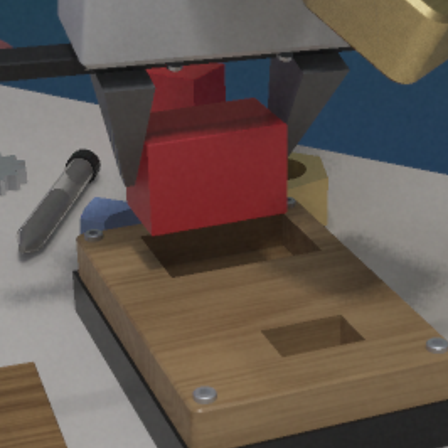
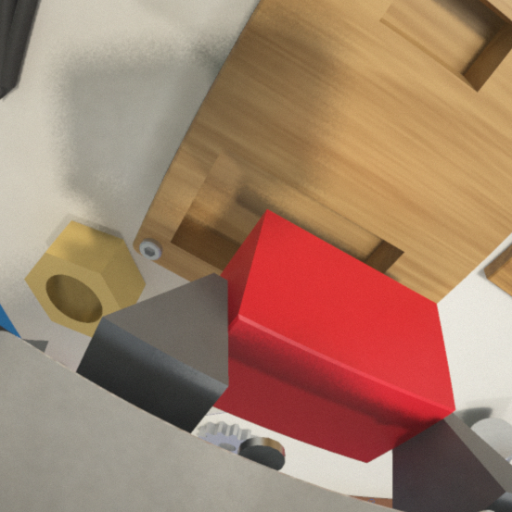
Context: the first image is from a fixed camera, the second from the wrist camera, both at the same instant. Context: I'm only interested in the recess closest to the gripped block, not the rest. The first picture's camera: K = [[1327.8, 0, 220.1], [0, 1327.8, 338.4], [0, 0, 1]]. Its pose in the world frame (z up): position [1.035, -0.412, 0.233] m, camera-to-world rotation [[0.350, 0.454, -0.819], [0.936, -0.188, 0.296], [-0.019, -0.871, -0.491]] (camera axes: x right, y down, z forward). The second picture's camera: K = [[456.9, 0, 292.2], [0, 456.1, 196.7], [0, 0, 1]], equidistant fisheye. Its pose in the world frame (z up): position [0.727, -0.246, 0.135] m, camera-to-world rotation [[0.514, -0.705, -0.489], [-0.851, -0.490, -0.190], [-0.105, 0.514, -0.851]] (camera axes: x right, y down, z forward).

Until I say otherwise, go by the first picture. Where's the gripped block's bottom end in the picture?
(206, 209)
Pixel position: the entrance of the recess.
(229, 243)
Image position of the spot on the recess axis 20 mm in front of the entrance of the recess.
(228, 187)
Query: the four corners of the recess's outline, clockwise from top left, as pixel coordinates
(139, 236), (282, 211), (322, 250), (171, 278)
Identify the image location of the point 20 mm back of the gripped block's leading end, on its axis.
(204, 150)
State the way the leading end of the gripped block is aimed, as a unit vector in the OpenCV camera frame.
[0.02, 0.87, 0.50]
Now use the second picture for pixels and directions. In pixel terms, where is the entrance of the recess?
(283, 248)
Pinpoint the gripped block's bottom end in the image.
(324, 296)
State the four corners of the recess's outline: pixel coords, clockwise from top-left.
(223, 147), (404, 252), (330, 325), (169, 242)
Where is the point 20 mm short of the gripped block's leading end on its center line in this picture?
(318, 365)
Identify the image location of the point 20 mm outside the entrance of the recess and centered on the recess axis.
(272, 302)
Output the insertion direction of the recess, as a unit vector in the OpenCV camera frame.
[0.11, -0.51, 0.85]
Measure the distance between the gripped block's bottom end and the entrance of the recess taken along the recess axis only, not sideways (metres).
0.0163 m
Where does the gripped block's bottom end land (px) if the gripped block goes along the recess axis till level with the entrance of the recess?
(327, 252)
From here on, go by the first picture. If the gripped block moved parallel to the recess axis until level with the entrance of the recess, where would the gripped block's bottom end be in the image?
(207, 254)
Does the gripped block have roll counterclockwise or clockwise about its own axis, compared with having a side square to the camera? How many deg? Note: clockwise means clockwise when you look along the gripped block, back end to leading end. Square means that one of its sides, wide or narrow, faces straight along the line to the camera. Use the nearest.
counterclockwise, 19°
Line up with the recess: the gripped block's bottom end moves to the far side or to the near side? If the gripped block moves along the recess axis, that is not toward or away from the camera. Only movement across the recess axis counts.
far side
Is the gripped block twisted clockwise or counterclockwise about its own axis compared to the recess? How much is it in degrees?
0°
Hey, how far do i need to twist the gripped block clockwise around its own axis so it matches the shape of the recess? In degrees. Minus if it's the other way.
0
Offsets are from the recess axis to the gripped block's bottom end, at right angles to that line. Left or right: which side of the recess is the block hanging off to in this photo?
left
